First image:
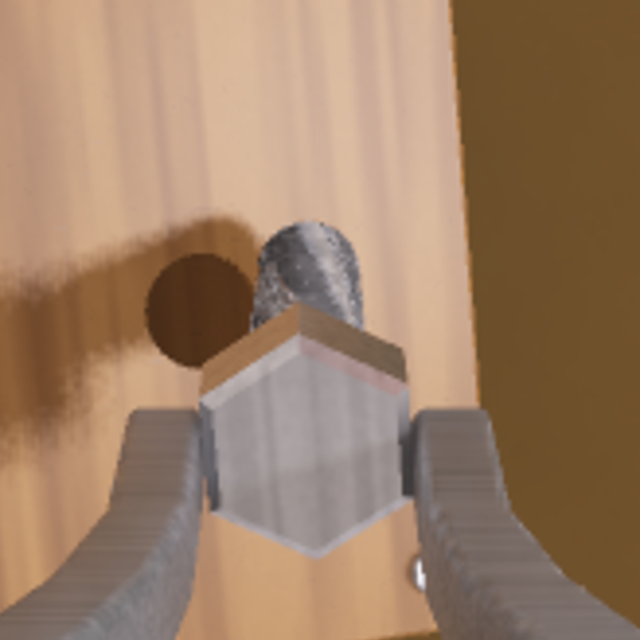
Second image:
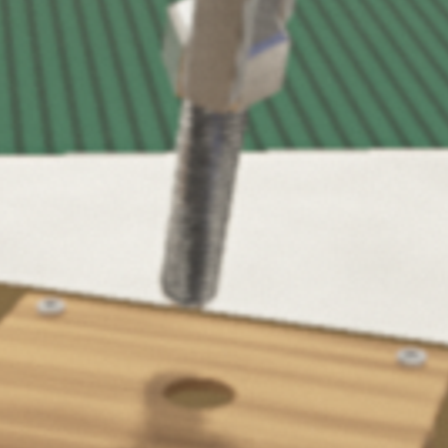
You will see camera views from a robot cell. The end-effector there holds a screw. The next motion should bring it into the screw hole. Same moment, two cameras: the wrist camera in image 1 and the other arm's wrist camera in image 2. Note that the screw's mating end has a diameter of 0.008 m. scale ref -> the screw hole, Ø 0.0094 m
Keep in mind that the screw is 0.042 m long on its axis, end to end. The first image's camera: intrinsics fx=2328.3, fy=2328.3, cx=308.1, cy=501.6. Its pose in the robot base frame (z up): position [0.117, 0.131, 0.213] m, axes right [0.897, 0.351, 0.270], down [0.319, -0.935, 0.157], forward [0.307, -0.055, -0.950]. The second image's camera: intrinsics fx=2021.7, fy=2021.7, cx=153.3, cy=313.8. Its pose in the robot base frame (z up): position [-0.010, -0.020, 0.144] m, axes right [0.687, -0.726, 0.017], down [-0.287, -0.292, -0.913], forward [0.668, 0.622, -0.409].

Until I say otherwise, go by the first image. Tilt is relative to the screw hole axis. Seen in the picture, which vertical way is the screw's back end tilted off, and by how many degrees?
Down, 12°
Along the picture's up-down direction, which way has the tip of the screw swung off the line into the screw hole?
Upward
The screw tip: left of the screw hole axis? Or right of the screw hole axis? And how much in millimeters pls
Right, 5.6 mm
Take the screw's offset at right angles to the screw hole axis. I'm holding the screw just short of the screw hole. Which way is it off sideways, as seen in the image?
Right.
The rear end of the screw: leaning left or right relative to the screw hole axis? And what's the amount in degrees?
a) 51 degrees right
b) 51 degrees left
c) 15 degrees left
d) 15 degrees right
c
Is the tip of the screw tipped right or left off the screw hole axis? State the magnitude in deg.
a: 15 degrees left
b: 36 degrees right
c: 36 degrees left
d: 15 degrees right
d
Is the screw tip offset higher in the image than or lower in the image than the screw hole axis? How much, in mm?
Higher, 4.0 mm
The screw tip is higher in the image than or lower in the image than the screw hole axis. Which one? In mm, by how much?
Higher, 4.0 mm
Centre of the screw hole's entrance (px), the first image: [202, 311]
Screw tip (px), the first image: [307, 269]
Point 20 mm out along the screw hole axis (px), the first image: [265, 333]
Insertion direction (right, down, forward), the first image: [-0.27, -0.16, 0.95]
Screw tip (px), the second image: [188, 289]
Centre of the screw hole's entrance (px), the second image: [199, 393]
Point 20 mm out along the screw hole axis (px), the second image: [203, 246]
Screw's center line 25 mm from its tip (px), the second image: [211, 133]
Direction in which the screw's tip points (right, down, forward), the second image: [-0.10, 0.73, 0.68]
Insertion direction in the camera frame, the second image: [-0.02, 0.91, 0.41]
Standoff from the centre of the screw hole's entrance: 11.4 mm
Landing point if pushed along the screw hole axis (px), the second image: [186, 370]
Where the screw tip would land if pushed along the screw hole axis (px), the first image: [269, 260]
